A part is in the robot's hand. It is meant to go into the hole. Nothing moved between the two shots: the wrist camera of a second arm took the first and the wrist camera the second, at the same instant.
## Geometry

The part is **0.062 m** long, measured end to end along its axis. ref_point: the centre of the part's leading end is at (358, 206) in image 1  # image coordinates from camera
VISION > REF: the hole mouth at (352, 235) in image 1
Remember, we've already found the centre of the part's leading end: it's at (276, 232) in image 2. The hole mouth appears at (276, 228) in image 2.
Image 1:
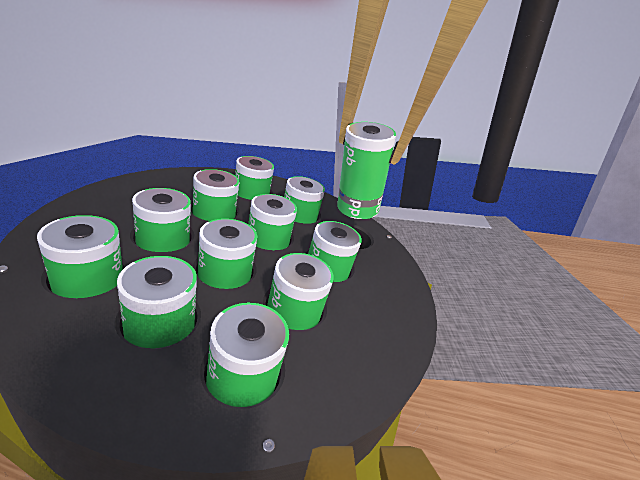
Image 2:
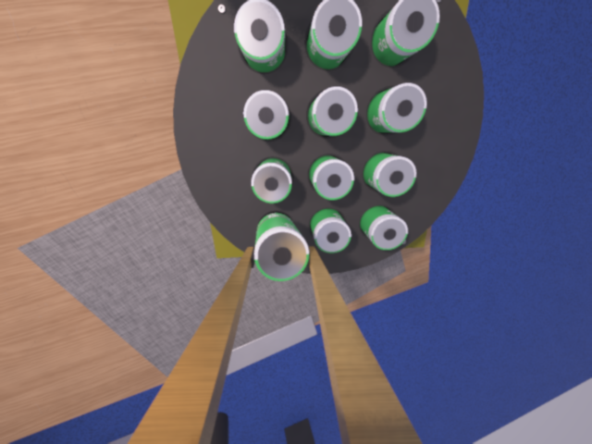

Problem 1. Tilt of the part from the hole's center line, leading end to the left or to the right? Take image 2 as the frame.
left
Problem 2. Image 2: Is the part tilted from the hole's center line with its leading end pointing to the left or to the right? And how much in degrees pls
5° left
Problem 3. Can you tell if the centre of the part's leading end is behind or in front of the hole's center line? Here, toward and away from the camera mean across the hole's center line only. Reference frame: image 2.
in front
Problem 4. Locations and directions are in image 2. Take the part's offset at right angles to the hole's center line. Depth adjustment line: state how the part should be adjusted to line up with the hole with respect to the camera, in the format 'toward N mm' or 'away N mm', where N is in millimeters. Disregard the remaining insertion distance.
away 10.4 mm
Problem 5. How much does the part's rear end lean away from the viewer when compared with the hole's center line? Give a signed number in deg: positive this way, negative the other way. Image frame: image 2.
-11
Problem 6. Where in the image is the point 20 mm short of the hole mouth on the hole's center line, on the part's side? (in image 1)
(359, 215)
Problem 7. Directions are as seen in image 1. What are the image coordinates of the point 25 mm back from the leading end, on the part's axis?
(363, 178)
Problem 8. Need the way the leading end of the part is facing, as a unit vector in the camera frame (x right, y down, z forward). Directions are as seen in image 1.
[-0.06, 0.76, 0.64]
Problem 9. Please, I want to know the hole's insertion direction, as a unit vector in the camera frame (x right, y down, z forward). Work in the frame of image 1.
[-0.24, 0.81, 0.53]
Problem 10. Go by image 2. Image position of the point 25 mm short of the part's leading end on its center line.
(278, 239)
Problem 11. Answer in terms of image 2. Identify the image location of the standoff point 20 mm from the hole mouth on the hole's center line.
(276, 237)
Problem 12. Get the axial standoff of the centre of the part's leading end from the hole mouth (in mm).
31.4
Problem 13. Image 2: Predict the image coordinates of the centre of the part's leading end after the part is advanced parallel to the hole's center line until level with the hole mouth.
(277, 219)
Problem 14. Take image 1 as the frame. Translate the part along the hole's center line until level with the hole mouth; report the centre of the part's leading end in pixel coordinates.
(346, 239)
